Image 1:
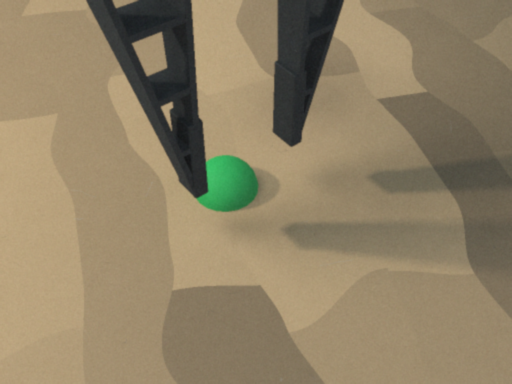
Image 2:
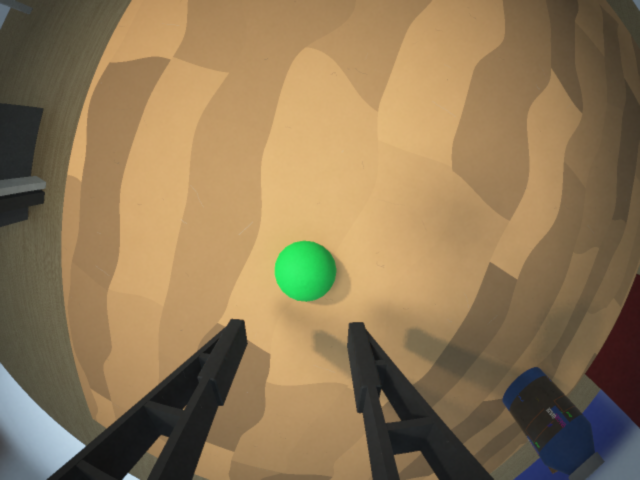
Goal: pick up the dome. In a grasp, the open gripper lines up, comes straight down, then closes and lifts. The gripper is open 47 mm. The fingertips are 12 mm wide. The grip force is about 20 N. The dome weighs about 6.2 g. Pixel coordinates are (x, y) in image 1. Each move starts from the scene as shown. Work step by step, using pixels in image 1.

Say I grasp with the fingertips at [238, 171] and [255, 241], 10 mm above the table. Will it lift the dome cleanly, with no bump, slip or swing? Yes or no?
Way in: a finger hits the dome at [225, 161].
Answer: No

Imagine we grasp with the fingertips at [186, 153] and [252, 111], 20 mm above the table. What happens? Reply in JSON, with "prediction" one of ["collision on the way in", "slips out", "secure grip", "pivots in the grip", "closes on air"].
Way in: clear.
Between the pads: nothing. They close 7 mm short of it.
Answer: {"prediction": "closes on air"}
